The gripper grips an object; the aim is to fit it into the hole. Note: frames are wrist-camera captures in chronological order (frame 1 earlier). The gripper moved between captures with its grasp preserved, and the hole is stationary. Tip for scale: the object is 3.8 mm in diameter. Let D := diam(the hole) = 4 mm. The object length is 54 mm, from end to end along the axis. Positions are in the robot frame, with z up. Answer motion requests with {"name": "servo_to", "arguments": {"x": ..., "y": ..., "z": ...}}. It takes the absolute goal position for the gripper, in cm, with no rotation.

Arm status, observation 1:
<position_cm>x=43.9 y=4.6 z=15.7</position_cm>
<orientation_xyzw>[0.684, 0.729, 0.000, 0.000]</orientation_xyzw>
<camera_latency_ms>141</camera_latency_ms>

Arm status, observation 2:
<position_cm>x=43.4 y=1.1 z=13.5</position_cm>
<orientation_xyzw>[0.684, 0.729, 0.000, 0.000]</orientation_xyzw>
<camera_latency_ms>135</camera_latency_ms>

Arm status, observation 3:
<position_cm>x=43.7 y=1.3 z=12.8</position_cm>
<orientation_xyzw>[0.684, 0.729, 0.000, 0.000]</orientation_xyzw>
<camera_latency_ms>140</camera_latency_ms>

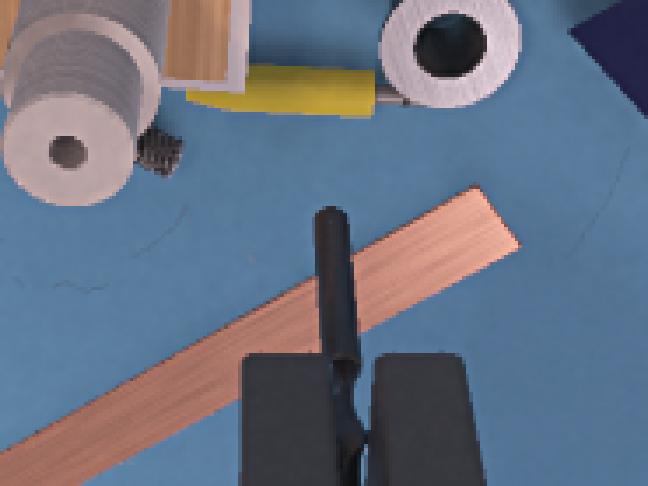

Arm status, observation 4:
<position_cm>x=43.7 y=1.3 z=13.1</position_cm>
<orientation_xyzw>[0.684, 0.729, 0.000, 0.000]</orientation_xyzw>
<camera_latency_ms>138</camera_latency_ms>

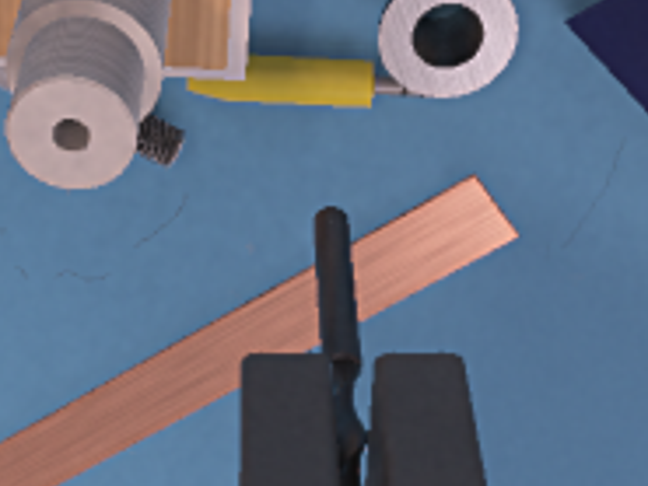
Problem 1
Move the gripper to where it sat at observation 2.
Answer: {"name": "servo_to", "arguments": {"x": 43.4, "y": 1.1, "z": 13.5}}
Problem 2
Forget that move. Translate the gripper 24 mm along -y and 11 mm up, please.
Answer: {"name": "servo_to", "arguments": {"x": 43.7, "y": -1.1, "z": 14.2}}
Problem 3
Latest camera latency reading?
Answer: 138 ms
